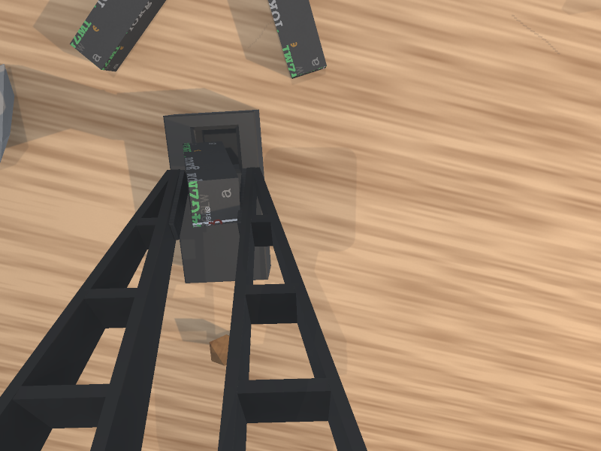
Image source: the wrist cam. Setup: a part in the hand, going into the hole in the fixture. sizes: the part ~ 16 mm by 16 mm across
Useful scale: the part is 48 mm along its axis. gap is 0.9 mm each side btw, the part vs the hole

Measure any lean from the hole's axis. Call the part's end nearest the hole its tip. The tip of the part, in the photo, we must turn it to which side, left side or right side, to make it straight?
right

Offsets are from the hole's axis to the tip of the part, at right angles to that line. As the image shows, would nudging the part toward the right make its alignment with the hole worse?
No

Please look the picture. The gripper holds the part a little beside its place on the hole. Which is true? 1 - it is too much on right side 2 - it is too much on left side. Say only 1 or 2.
2

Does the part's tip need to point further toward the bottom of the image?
Yes

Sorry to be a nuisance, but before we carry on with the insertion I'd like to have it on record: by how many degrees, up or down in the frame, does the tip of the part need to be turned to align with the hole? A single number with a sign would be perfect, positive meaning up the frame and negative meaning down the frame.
-9°

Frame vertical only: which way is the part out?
Toward the bottom
